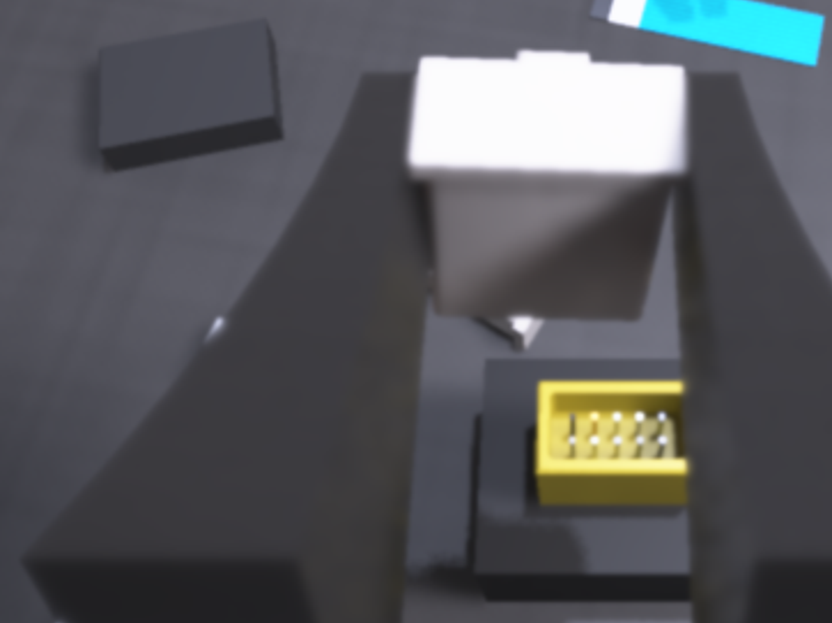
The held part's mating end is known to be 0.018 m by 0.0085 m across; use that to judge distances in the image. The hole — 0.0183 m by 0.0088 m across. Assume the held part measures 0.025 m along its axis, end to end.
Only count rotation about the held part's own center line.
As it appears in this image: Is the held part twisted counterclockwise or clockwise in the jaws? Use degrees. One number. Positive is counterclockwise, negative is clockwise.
0
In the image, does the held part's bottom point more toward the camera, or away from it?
Away
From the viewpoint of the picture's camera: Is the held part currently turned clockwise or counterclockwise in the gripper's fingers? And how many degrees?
0°
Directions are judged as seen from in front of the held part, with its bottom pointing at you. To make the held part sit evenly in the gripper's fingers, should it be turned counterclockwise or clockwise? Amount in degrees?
0°
